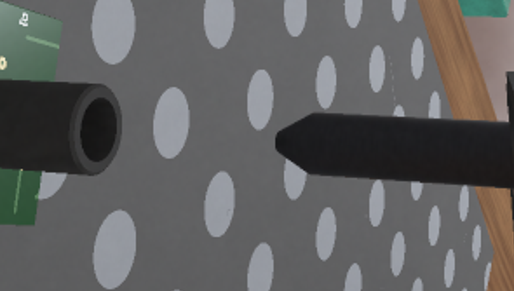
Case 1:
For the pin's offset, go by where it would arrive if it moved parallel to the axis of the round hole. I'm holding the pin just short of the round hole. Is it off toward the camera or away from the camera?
It's off toward the camera.
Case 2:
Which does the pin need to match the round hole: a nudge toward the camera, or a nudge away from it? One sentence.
It needs a nudge away from the camera.
